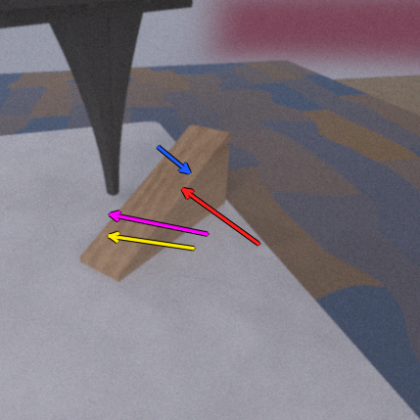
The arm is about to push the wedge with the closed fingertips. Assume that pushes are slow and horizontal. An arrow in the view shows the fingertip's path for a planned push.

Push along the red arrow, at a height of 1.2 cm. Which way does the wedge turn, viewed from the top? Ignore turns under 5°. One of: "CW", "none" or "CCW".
CCW
